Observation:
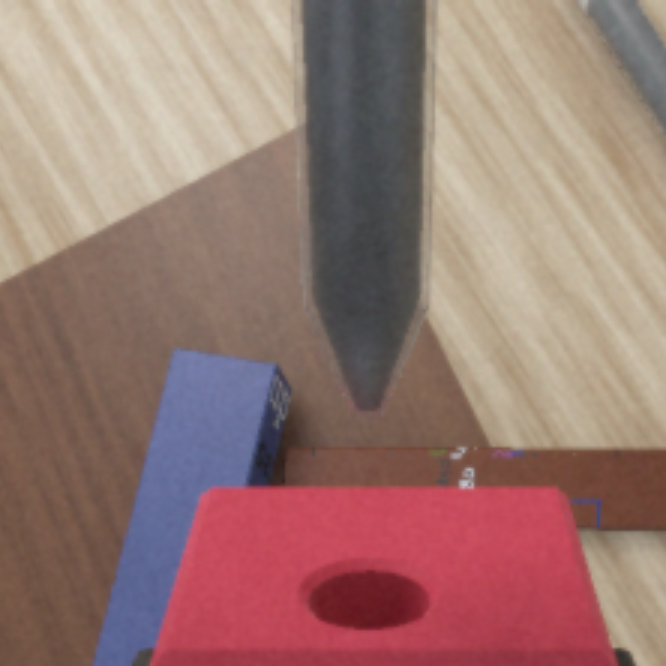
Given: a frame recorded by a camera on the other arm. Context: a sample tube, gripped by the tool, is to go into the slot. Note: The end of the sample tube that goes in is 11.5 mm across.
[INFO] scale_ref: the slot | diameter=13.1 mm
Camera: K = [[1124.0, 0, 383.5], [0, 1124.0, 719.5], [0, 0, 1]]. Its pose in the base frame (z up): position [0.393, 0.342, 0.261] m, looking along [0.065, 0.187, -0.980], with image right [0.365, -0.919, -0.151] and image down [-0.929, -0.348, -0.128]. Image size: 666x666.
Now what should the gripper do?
It's lined up and straight, so guide it straight in.

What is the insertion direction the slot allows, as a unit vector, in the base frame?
[-0.71, -0.17, -0.69]

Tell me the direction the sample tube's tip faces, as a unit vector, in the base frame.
[-0.71, -0.17, -0.69]

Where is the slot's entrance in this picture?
(369, 591)

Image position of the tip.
(367, 414)

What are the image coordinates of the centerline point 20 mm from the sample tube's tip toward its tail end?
(365, 187)

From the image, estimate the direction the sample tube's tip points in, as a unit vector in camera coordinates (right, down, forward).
[0.00, 0.80, 0.60]

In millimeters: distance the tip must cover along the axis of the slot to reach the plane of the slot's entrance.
19.5 mm

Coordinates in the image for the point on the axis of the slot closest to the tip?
(367, 414)

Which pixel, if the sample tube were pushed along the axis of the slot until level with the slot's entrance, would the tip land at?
(369, 591)

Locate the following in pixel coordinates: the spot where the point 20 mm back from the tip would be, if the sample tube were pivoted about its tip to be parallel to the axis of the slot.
(365, 187)
